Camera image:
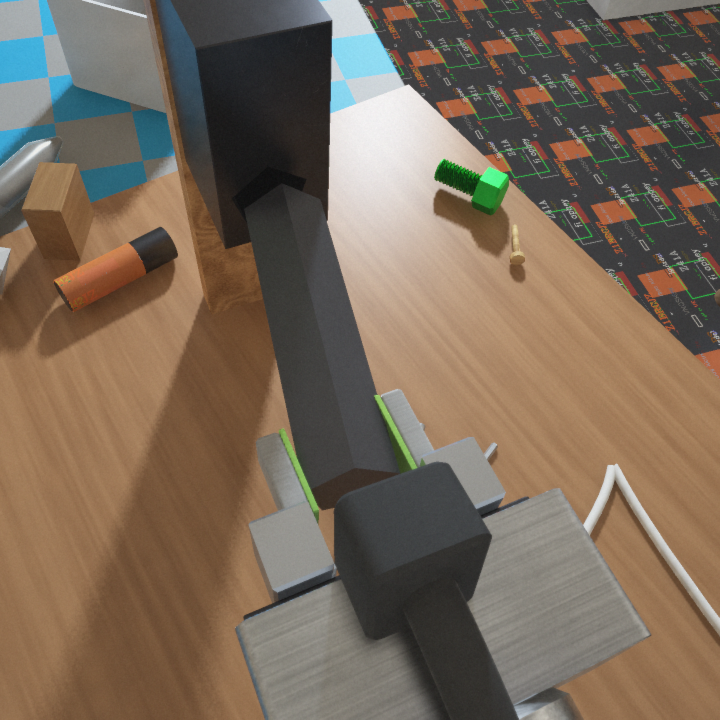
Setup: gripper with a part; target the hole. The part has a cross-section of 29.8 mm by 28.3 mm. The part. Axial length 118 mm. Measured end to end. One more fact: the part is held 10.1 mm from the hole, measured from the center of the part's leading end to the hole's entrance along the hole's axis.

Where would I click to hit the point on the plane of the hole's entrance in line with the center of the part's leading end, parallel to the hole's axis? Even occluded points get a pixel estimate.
(274,196)

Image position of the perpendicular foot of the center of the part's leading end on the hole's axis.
(279,215)

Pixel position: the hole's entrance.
(270,198)

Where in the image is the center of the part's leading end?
(283,213)

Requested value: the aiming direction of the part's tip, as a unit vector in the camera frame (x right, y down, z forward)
[-0.23, -0.82, 0.52]

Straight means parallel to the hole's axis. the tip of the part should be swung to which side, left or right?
left

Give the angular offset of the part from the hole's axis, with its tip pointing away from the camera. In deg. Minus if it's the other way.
2.7

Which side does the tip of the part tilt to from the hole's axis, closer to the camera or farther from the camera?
Farther

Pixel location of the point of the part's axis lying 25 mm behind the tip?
(294,260)
